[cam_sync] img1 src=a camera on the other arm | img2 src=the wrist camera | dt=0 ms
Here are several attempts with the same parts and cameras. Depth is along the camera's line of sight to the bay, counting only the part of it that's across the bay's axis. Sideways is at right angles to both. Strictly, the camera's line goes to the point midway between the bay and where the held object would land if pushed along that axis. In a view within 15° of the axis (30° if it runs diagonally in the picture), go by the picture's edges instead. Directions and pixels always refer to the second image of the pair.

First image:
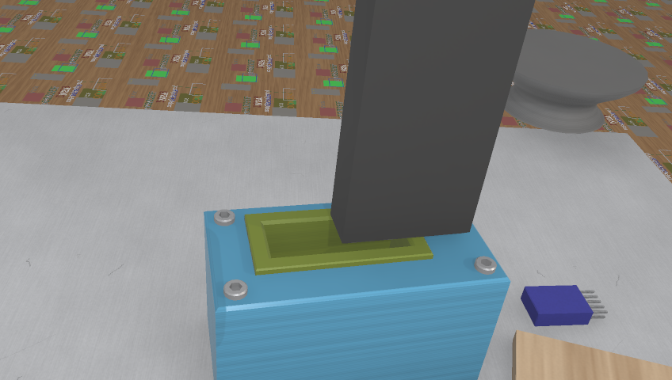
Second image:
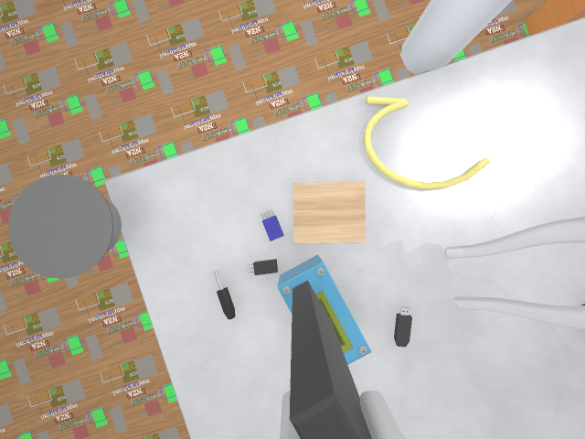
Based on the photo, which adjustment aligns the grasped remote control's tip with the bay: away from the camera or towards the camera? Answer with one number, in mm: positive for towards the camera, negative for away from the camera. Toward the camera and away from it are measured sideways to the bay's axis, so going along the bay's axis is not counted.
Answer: -18.0

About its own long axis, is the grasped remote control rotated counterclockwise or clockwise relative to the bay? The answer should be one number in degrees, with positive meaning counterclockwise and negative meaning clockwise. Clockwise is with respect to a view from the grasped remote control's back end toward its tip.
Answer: 1

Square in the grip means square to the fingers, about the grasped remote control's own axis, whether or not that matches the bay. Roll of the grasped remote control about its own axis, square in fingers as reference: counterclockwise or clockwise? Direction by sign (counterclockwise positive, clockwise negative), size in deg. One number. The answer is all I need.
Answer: 29

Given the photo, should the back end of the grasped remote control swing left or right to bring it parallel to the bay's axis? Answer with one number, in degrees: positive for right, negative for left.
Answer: 0

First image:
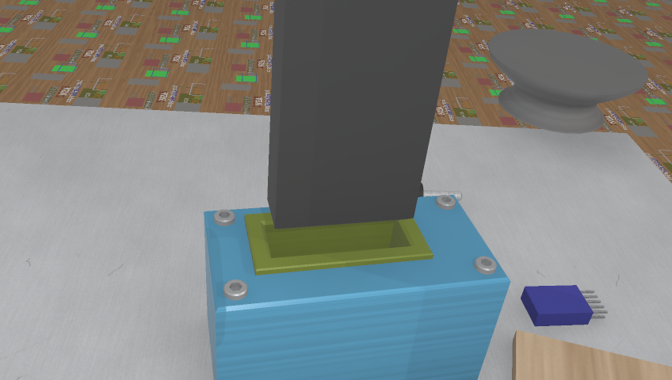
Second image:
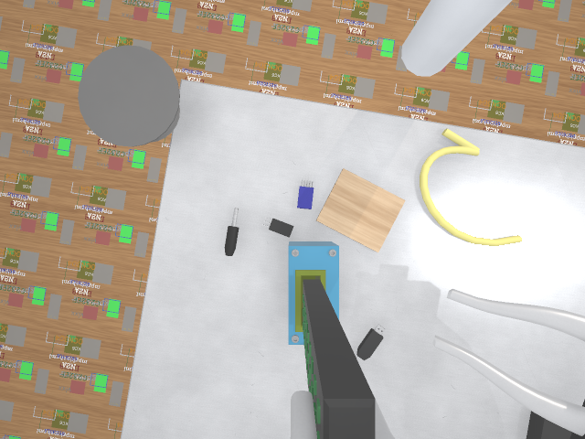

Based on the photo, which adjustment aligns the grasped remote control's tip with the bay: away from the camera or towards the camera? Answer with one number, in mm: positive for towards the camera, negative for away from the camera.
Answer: 0.0

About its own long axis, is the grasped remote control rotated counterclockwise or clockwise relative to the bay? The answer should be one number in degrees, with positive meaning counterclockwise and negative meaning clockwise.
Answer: 0

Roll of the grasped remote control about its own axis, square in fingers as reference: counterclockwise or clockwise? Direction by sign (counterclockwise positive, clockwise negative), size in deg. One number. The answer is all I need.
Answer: 0

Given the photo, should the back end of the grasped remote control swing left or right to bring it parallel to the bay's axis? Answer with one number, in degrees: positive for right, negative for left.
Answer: 0

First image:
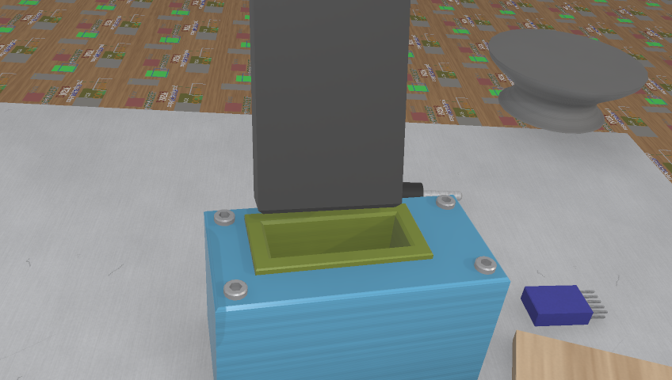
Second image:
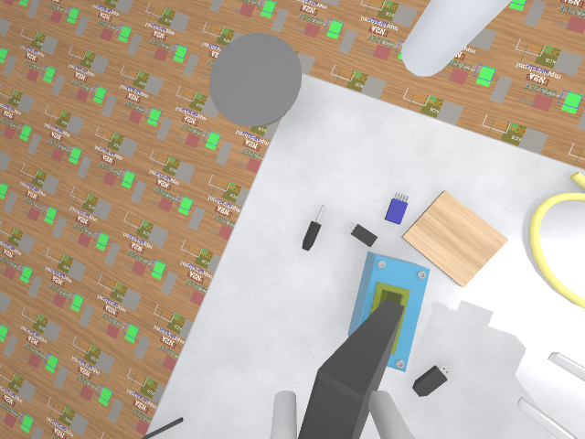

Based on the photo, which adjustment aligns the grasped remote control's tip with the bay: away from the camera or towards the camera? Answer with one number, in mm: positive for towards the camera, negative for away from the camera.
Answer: 2.5

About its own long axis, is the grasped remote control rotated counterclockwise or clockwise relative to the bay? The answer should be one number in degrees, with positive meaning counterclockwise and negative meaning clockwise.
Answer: -3

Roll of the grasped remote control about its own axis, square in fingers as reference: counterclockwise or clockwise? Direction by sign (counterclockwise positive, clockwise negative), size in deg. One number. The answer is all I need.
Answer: -18

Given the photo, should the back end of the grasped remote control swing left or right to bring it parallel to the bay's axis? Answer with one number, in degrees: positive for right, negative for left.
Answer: 14

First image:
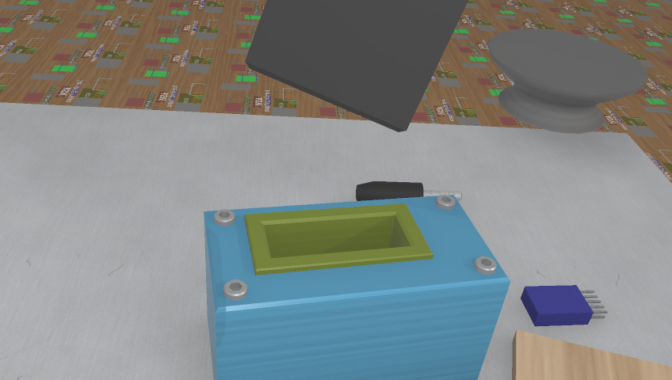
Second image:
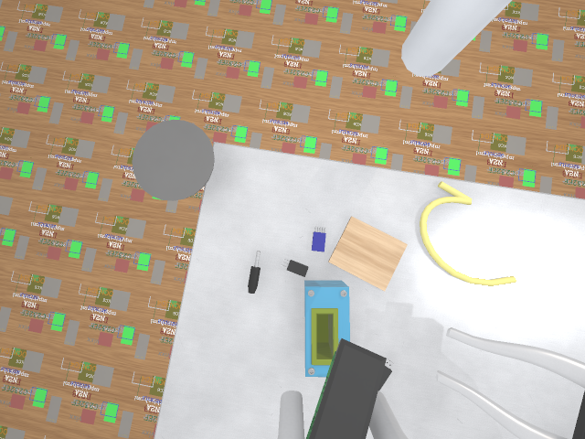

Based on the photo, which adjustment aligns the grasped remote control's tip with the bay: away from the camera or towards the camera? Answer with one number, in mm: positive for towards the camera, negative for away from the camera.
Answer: 9.8

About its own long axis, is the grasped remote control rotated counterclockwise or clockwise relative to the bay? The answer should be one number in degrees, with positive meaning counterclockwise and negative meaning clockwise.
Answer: -21

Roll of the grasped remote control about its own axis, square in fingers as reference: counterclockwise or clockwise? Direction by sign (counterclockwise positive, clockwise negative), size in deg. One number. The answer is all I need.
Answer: -23

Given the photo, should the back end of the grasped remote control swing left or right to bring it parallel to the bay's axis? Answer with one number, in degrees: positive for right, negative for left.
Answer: 2

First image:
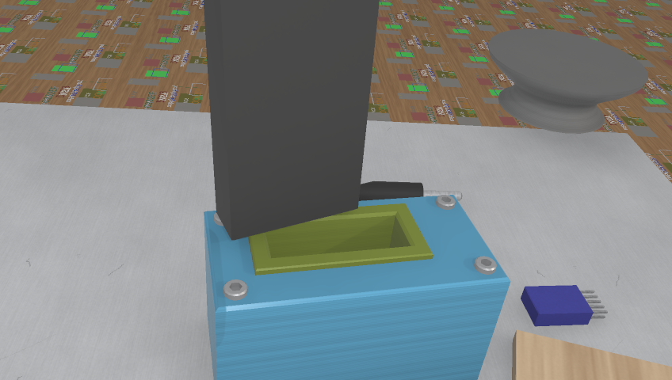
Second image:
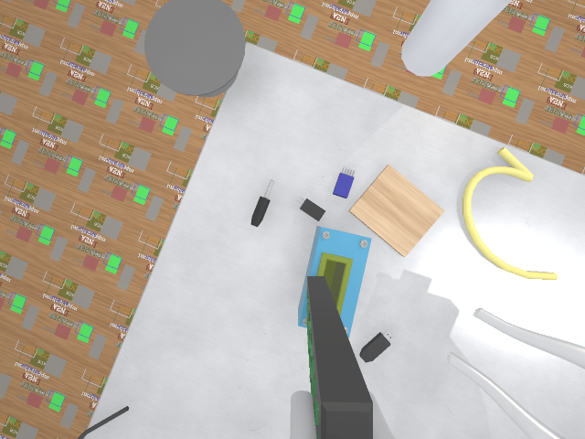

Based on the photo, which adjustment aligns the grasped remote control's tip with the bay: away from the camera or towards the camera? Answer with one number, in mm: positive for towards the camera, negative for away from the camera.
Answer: 6.1

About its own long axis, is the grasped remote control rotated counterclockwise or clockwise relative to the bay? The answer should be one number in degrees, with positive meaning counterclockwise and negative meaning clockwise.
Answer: 13

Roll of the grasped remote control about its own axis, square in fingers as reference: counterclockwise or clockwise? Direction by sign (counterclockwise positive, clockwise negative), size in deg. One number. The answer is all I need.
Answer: 0

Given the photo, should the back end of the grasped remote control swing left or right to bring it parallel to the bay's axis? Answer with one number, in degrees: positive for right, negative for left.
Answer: 1
